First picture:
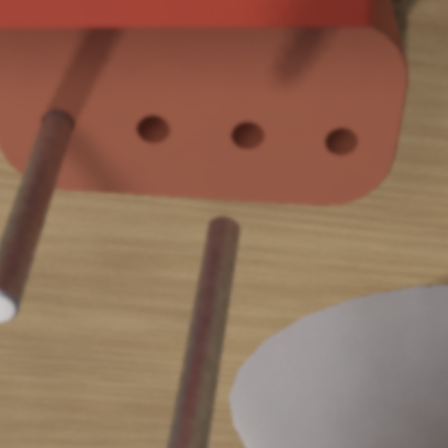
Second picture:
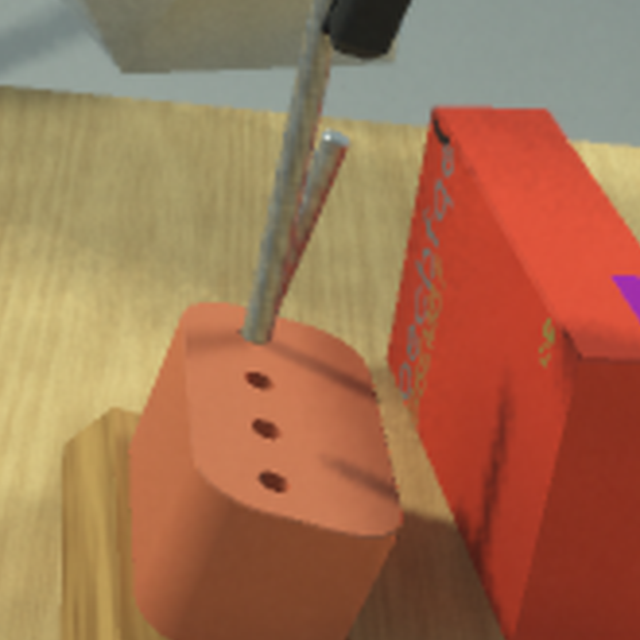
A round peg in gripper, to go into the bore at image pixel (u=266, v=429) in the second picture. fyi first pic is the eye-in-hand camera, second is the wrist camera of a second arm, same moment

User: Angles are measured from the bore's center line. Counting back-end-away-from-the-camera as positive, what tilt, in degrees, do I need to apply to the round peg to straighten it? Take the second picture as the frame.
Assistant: -2 degrees

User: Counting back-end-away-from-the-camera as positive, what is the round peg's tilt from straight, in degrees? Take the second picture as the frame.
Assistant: 2 degrees

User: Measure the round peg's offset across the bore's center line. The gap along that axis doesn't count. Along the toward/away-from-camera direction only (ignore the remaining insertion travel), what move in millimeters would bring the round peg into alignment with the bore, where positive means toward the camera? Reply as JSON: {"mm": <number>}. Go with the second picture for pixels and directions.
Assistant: {"mm": 0.7}

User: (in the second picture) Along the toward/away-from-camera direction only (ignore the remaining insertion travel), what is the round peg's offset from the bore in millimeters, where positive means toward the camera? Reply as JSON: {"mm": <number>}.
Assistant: {"mm": -0.7}

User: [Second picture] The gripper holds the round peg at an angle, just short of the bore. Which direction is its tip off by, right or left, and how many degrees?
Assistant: Right, 10 degrees

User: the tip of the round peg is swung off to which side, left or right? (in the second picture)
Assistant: right

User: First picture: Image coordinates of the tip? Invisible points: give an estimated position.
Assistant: (224, 225)

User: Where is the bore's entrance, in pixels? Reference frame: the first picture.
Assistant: (247, 135)

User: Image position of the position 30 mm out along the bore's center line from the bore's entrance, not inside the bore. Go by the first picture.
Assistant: (245, 302)

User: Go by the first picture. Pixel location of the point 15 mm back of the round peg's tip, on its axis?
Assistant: (207, 329)

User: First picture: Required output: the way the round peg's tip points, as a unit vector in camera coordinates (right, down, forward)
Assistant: [0.09, -0.58, 0.81]

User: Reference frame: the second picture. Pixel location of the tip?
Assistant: (256, 339)

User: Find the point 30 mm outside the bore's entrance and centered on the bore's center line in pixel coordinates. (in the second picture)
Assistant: (349, 238)

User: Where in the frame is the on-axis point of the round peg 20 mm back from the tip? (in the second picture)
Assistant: (286, 198)

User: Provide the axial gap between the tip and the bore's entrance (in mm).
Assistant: 11.5

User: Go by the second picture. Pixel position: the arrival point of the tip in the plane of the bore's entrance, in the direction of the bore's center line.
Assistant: (226, 409)

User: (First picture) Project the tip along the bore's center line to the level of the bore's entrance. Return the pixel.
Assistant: (227, 169)

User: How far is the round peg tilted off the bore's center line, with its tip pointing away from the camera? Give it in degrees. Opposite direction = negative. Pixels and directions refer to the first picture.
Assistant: -9

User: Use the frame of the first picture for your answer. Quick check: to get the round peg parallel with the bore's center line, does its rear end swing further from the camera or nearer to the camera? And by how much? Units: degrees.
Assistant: 9° nearer

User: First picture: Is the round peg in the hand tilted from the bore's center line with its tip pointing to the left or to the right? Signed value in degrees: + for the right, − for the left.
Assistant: 5
